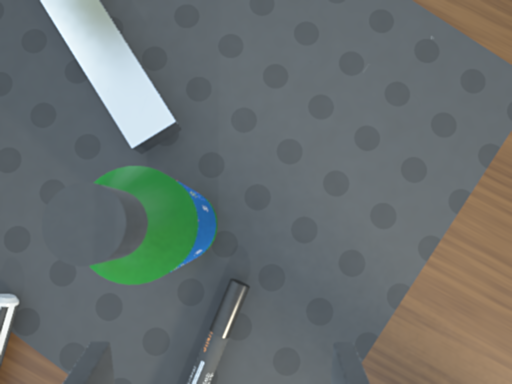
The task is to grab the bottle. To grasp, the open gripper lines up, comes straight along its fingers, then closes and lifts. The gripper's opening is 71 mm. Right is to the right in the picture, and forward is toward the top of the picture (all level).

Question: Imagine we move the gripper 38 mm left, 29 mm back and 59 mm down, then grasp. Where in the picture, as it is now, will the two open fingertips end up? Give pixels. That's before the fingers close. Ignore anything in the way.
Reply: (80, 376) and (227, 376)

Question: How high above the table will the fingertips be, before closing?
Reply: 104 mm

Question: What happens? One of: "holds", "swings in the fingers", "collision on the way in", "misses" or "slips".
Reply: misses

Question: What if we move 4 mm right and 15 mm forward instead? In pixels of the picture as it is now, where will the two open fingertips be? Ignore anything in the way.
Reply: (129, 312) and (343, 312)
